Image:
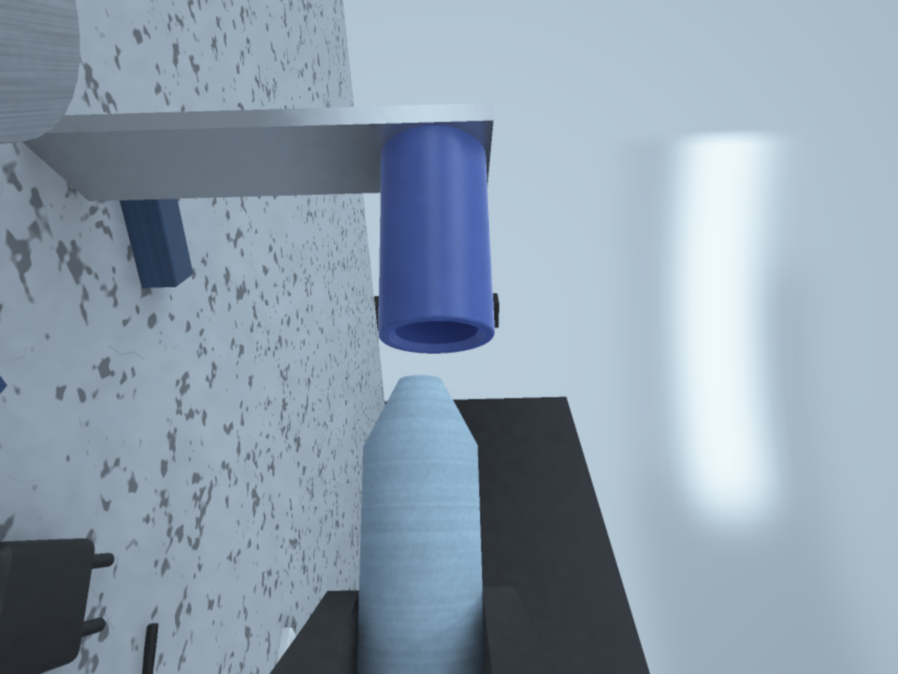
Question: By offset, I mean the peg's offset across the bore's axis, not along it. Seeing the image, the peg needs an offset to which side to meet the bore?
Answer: The right

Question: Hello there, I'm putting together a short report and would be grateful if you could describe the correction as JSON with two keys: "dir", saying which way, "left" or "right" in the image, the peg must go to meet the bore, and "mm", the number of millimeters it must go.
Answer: {"dir": "right", "mm": 3.9}

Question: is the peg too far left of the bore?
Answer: yes

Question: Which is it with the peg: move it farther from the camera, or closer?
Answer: Move it farther from the camera, 37.5 mm.

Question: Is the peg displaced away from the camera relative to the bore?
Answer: No

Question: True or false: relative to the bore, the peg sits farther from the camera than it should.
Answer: False
